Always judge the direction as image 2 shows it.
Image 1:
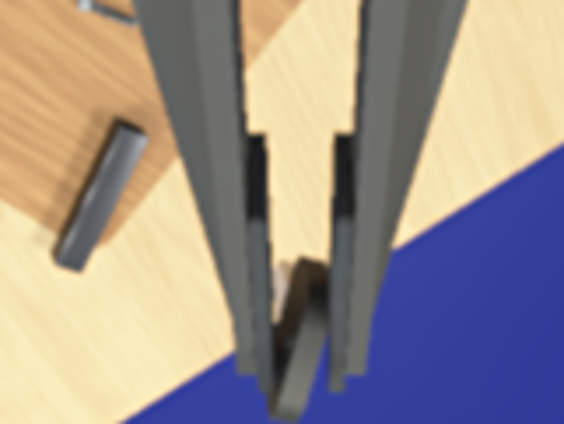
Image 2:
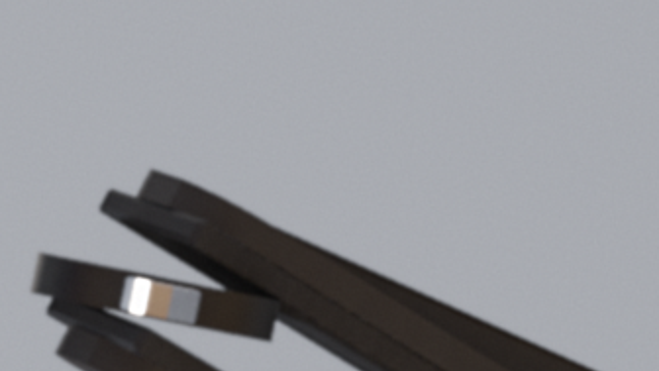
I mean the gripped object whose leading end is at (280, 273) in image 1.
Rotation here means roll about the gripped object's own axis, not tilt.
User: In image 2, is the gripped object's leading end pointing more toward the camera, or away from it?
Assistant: Toward
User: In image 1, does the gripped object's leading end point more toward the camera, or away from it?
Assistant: Away
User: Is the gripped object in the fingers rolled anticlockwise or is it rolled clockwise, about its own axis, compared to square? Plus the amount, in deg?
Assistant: Anticlockwise, 16 deg
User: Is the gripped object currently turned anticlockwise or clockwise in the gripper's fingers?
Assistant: Anticlockwise
